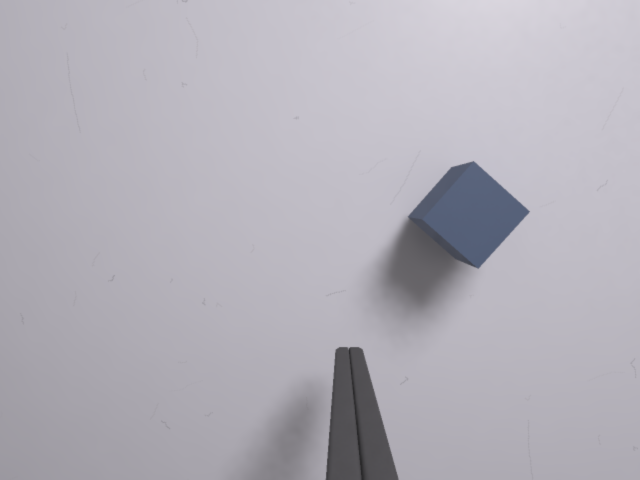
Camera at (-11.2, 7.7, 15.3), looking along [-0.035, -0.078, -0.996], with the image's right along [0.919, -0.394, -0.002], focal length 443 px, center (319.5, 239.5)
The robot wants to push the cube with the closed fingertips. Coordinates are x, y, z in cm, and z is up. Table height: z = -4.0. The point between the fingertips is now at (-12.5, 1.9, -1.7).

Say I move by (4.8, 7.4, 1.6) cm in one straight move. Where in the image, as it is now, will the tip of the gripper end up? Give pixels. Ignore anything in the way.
(396, 118)

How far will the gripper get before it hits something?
All the way

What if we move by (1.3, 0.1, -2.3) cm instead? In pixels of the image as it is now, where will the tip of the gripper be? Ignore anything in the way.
(372, 320)
